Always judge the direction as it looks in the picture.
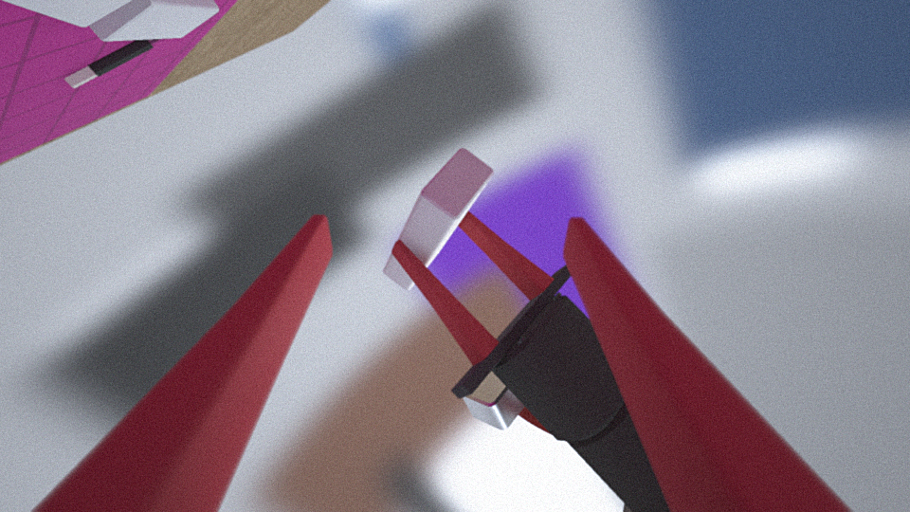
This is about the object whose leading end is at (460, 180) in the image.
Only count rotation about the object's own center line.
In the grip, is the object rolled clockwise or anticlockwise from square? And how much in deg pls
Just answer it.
anticlockwise, 11 degrees

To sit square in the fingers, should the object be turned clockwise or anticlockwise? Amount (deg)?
clockwise, 11 degrees
